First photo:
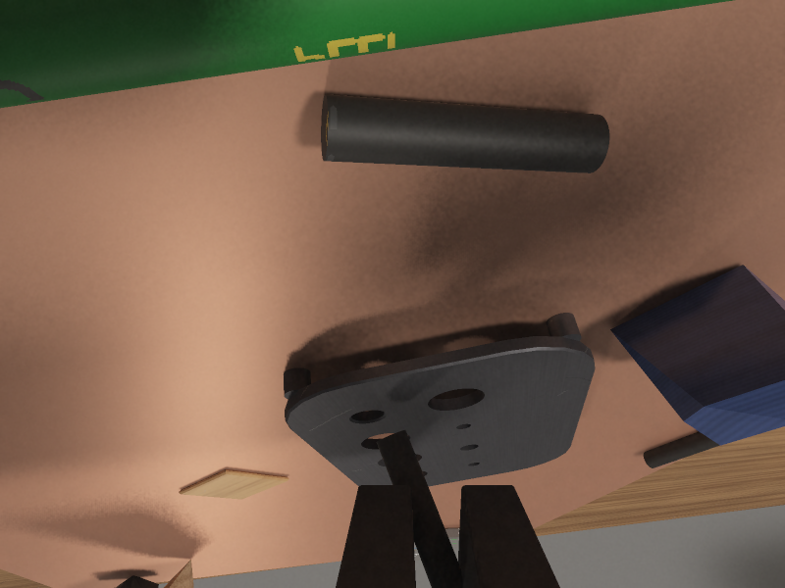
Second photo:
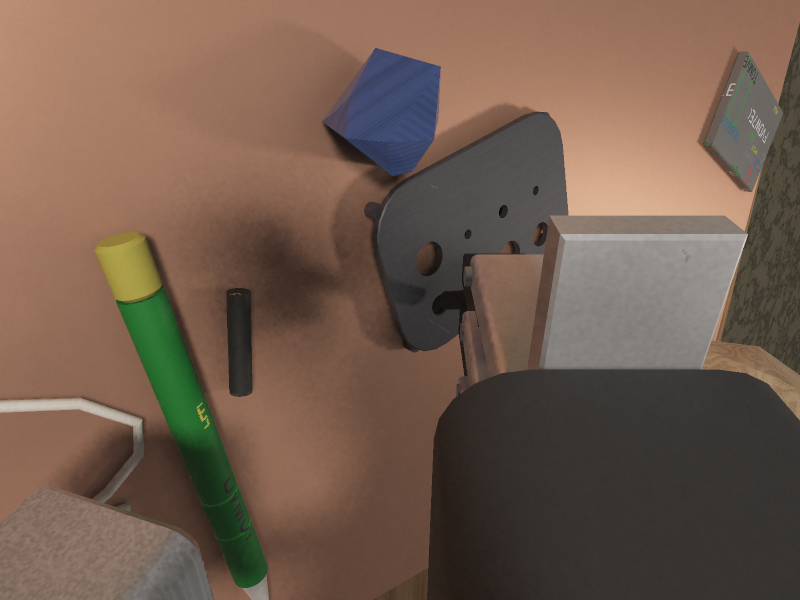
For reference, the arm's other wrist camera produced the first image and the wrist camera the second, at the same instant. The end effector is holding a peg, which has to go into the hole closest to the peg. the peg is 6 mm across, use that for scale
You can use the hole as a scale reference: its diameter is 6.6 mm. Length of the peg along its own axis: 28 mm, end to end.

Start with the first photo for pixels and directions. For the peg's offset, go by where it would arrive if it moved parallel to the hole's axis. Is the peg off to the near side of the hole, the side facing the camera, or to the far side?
near
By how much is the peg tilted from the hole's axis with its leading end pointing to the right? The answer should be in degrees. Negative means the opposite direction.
-14
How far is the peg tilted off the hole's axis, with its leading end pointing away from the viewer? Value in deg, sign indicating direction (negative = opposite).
-13
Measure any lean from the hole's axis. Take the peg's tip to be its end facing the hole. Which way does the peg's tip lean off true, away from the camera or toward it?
Toward
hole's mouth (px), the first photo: [368, 417]
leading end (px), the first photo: [391, 436]
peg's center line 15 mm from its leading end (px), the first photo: [421, 514]
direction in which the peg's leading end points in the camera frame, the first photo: [-0.37, -0.88, 0.30]
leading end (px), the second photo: [445, 300]
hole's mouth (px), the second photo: [440, 305]
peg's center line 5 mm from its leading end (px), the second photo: [458, 299]
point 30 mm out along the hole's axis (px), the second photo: [510, 334]
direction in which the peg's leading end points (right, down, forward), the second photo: [-0.74, 0.03, 0.67]
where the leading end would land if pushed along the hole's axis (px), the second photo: [435, 296]
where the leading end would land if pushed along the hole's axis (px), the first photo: [387, 411]
